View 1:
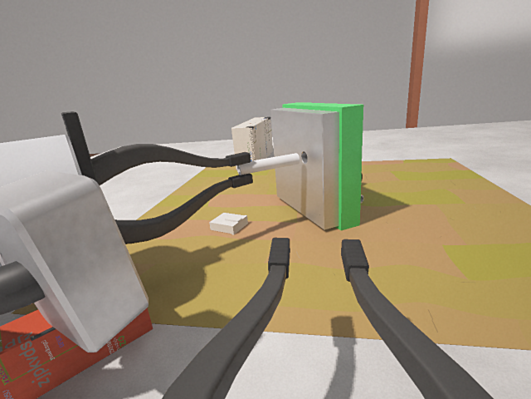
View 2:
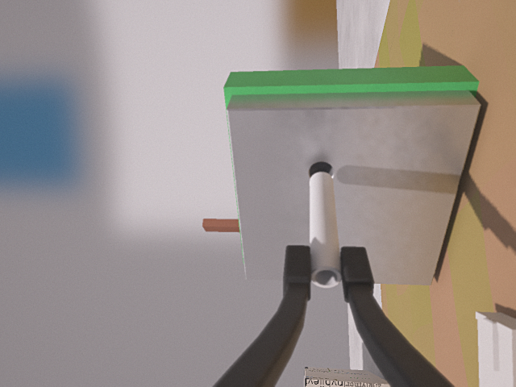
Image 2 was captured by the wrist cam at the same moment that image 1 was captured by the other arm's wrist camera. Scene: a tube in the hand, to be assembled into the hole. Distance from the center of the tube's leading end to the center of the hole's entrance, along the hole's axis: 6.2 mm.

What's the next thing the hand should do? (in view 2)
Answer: It's lined up and straight, so guide it straight in.
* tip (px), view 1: (297, 158)
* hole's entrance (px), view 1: (304, 157)
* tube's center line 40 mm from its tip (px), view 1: (245, 168)
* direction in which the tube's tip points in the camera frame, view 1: [0.92, -0.20, 0.33]
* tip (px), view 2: (321, 181)
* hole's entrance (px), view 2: (321, 172)
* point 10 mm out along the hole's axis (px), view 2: (322, 188)
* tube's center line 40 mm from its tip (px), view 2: (325, 263)
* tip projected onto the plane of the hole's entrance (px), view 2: (320, 172)
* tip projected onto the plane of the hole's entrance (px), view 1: (304, 157)
